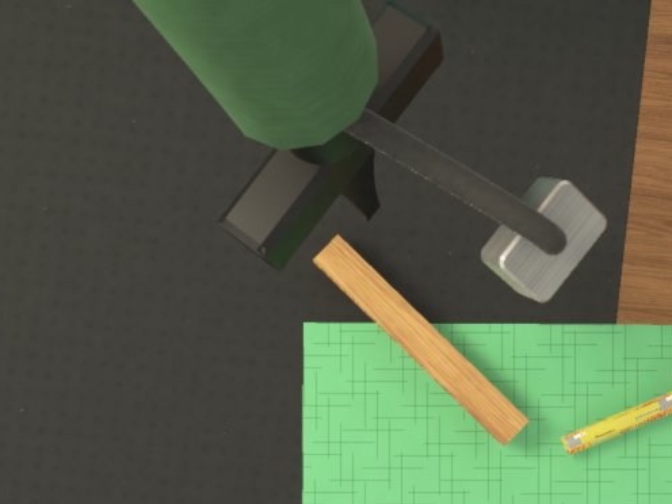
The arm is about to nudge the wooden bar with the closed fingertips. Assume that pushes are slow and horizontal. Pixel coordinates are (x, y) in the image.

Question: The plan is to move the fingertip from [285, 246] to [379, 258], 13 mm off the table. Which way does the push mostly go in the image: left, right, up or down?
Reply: right

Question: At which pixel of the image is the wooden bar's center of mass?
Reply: [419, 340]

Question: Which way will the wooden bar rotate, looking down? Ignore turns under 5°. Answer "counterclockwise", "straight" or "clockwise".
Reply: clockwise
